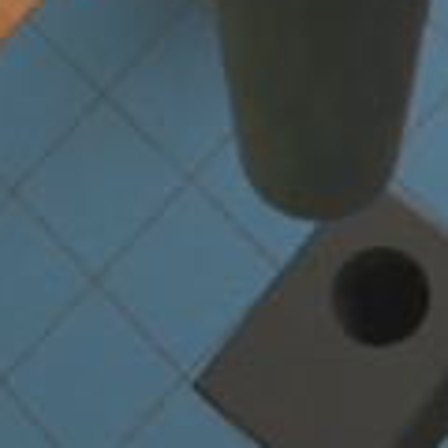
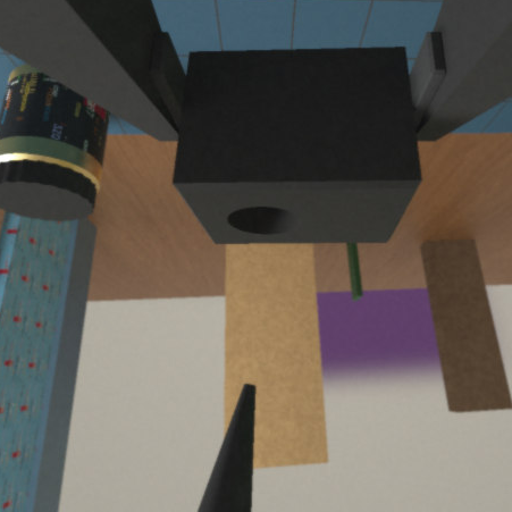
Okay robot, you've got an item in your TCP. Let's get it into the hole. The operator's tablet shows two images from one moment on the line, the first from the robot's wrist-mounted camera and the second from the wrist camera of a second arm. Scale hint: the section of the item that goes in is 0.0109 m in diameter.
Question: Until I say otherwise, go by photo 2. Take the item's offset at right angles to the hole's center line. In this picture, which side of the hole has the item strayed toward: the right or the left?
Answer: It has strayed toward the left.
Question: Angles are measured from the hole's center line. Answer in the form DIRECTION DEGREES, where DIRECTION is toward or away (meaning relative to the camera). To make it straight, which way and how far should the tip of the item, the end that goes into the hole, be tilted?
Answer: toward 8.9
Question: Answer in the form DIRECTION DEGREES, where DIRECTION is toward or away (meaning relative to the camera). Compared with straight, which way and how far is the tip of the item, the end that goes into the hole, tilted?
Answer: away 8.9
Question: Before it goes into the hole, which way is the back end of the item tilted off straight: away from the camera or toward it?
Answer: The back end is tilted 8.9° toward the camera.
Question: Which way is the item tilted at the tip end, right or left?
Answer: Right
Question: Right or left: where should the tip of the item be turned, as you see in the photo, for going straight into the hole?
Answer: left
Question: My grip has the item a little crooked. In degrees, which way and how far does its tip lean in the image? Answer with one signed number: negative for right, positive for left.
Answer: -9.1°
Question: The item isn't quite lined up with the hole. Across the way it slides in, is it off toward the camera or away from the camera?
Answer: away
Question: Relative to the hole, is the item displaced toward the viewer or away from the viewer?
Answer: Away from the viewer
